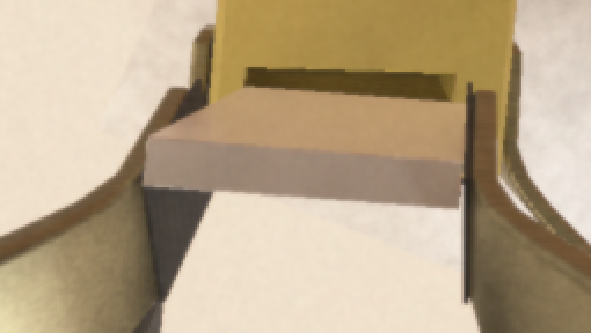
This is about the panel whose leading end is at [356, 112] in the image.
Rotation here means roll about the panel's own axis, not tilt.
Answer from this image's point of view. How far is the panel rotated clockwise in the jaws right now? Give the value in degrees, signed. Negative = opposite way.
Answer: 4
